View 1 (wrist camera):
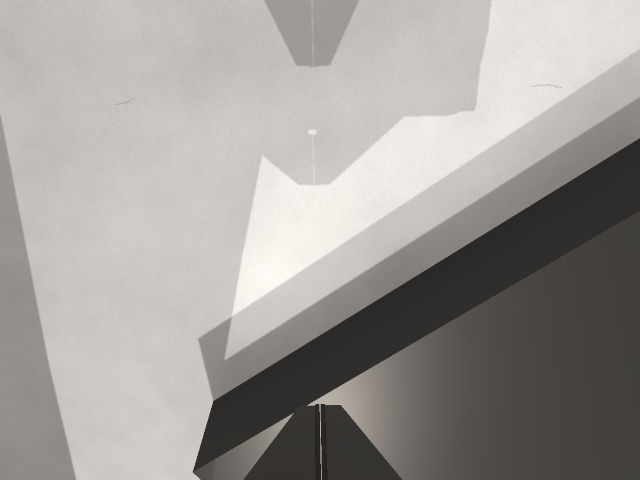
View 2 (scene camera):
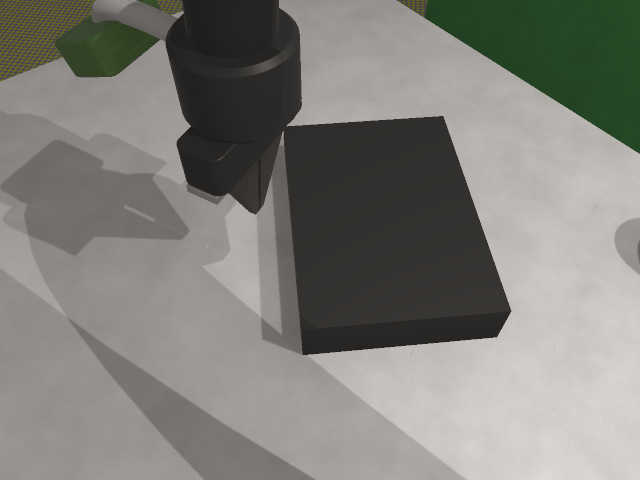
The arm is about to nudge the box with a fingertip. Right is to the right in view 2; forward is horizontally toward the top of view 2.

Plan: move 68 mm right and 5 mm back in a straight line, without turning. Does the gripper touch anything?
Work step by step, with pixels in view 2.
Path of the gripper's tip: (256, 209) to (353, 214)
Height above the table: 81 mm to 81 mm
Nothing is in the way.
Answer: No
